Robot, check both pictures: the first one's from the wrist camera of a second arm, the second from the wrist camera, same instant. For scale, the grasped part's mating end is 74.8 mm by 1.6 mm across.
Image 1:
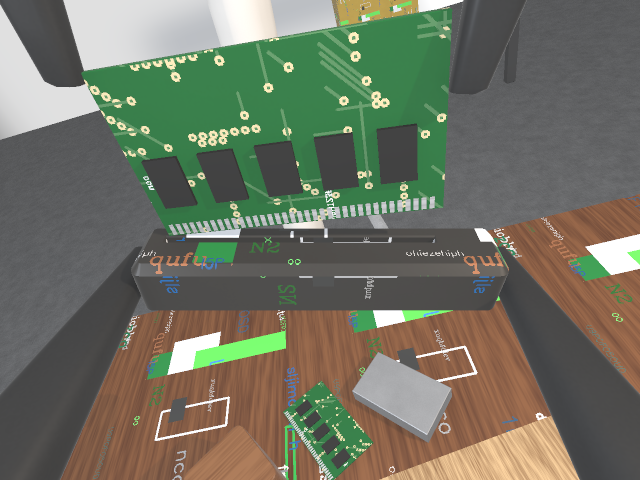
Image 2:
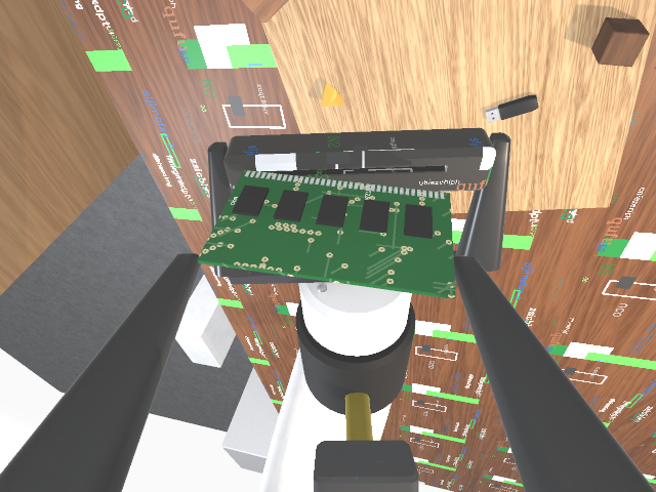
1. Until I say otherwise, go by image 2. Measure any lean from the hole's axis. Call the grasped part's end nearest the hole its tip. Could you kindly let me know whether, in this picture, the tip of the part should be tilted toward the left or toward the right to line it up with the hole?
The tip should be tilted toward the left.

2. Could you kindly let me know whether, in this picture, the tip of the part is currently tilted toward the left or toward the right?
The tip is tilted toward the right.

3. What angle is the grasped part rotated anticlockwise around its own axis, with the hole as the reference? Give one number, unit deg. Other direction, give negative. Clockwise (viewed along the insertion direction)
-3

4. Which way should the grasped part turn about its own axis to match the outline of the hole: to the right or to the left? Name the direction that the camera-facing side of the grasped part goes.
left

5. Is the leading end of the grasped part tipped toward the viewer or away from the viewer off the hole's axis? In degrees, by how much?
1° toward

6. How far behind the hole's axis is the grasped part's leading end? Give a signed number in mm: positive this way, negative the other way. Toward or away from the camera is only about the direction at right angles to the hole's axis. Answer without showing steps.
0.1
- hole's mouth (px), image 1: [300, 239]
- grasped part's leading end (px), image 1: [299, 221]
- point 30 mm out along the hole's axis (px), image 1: [296, 139]
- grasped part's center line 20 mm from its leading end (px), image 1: [282, 155]
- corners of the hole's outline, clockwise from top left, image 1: [170, 236], [430, 236], [432, 241], [167, 241]
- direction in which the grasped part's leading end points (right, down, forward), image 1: [0.17, 0.75, 0.65]
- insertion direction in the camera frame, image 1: [0.00, 0.77, 0.64]
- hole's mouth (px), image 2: [343, 172]
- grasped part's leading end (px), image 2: [344, 182]
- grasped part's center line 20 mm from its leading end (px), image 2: [335, 219]
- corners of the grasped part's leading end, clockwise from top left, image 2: [248, 169], [445, 192], [444, 195], [248, 173]
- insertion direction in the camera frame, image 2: [0.00, -0.71, 0.70]
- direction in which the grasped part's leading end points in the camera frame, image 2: [0.17, -0.72, 0.67]
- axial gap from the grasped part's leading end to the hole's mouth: 6.3 mm
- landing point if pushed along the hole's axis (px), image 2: [343, 172]
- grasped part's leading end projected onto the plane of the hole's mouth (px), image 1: [300, 239]
